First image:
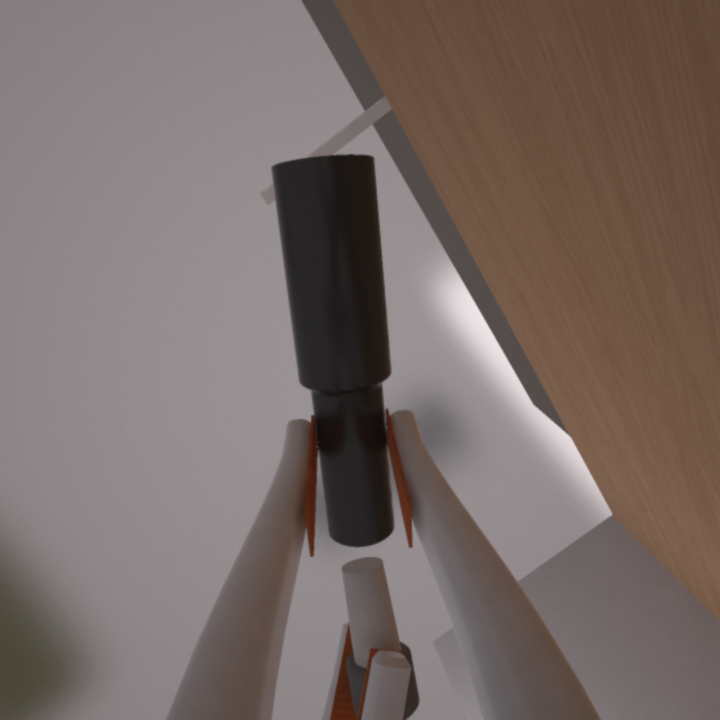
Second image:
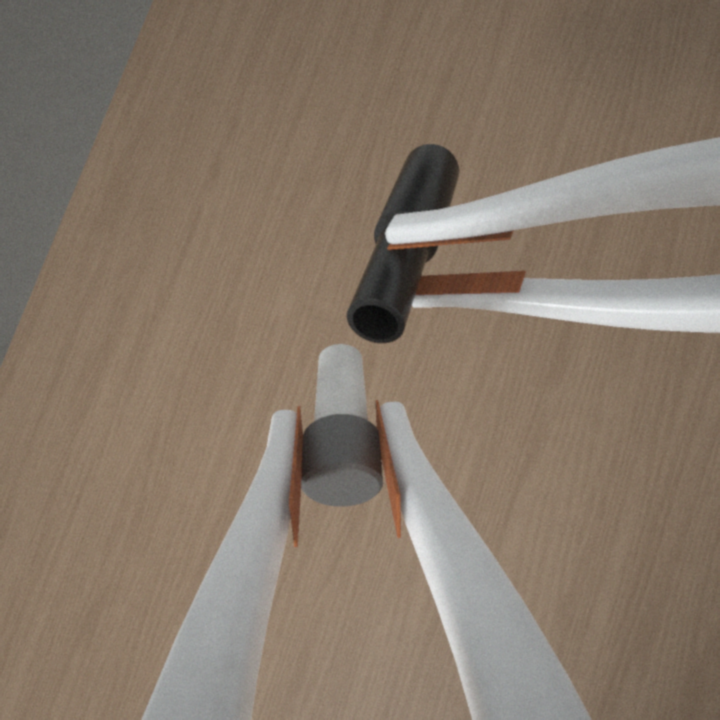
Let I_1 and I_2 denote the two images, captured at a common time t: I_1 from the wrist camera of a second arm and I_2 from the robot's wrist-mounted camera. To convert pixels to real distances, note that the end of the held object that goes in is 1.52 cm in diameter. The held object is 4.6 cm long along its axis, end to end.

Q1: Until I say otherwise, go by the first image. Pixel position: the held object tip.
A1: (362, 564)

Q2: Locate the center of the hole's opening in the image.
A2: (361, 527)

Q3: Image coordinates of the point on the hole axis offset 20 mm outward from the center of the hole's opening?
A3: (367, 584)

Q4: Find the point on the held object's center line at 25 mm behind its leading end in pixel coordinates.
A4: (375, 642)

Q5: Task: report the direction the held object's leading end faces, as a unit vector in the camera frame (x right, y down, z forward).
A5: [-0.18, -0.98, 0.04]

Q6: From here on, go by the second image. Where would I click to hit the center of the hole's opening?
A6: (375, 322)

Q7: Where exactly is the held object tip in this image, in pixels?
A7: (340, 359)

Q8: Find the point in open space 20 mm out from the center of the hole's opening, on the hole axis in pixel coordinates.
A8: (358, 366)

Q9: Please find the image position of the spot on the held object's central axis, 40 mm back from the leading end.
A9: (341, 469)

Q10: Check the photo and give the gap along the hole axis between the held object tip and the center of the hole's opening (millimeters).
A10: 17.8 mm

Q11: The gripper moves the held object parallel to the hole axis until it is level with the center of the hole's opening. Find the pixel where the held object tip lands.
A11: (355, 321)

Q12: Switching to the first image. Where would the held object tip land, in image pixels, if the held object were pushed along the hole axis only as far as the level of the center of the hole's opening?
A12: (356, 516)

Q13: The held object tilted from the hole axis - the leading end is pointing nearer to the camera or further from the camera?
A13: Further

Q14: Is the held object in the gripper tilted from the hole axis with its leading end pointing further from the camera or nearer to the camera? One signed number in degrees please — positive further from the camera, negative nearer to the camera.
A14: 17

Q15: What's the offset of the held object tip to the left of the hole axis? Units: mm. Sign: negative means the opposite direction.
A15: 1.1

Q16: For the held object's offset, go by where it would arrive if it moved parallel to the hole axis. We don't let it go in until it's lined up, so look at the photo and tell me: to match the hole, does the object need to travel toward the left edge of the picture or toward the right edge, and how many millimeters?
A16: Toward the right edge, 1.1 mm

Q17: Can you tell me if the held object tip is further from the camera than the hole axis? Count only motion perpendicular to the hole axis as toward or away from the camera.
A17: Yes

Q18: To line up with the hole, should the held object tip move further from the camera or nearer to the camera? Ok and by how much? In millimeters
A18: Nearer, 6.7 mm

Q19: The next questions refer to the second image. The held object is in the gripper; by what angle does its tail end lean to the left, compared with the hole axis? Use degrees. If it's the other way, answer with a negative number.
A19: -16

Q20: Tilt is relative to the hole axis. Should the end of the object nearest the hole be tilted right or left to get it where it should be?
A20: right

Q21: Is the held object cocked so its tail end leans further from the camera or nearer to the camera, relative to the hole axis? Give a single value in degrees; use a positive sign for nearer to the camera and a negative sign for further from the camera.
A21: 7

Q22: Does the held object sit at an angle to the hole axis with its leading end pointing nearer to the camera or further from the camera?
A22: Further
